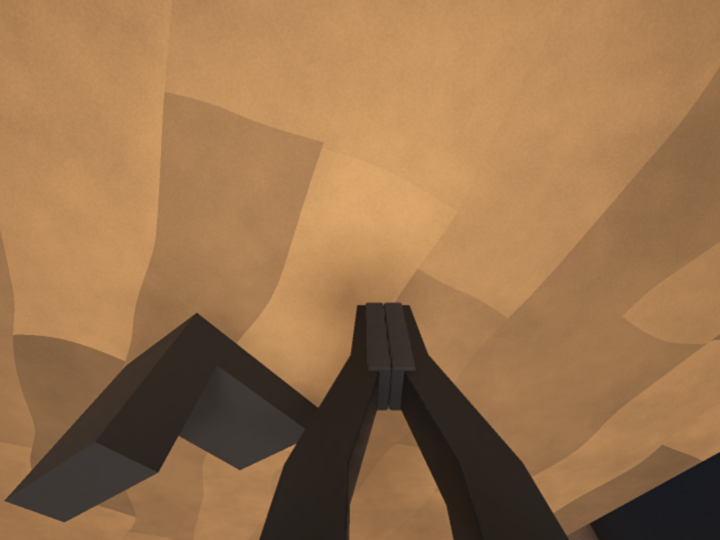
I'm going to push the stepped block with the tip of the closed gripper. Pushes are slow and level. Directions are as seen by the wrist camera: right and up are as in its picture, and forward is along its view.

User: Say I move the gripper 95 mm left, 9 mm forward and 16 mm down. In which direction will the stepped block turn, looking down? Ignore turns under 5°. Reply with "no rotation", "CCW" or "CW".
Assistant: CCW

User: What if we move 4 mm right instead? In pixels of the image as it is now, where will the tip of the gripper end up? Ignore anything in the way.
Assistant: [392, 321]
